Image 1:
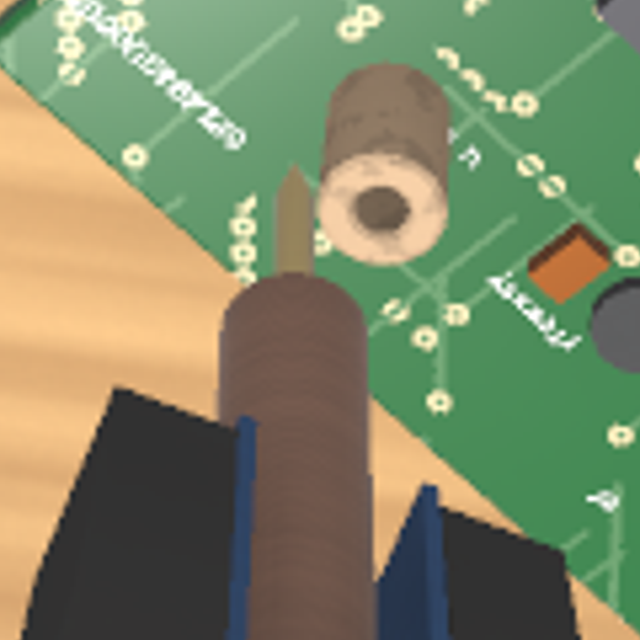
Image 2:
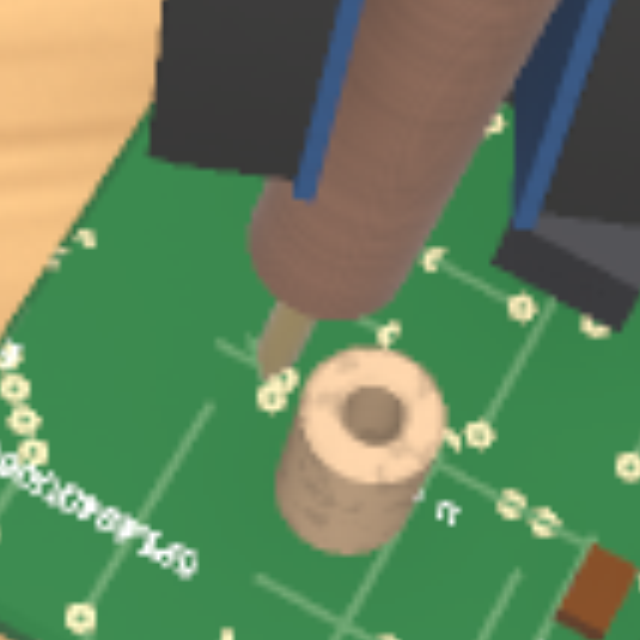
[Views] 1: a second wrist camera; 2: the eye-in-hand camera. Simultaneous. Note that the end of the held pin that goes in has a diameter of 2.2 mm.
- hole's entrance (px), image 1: [381, 213]
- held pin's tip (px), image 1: [294, 165]
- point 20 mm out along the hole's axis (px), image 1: [364, 433]
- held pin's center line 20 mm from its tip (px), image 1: [293, 389]
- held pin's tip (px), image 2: [264, 377]
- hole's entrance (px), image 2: [374, 411]
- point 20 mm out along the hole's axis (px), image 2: [442, 236]
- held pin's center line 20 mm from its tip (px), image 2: [350, 202]
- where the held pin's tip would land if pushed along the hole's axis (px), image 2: [264, 378]
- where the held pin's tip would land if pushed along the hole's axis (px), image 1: [295, 164]
